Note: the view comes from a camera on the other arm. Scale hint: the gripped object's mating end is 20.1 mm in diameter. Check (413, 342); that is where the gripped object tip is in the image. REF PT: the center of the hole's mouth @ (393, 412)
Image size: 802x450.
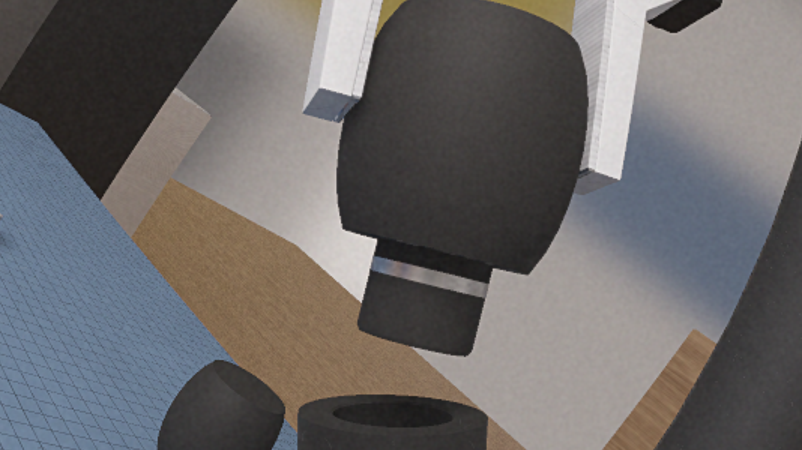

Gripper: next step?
Swing the gripped object's rear end 11.5 deg left and 2.4 deg to the near side, pivoting on its tip. Move the gripped object 2.9 mm left. Then slide it straight in.
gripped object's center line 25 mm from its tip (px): (448, 198)
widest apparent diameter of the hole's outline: 120 px
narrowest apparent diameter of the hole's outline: 26 px
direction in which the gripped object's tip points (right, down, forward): [-0.24, 0.97, 0.07]
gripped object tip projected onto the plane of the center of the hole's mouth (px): (410, 413)
